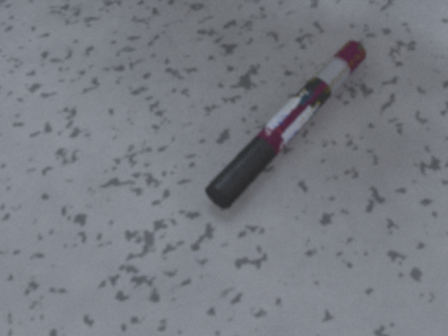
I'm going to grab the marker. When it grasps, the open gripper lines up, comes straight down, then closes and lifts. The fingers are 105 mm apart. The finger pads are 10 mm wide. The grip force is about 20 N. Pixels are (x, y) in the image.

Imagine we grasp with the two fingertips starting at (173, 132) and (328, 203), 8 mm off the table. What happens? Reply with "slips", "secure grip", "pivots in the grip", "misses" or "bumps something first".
secure grip
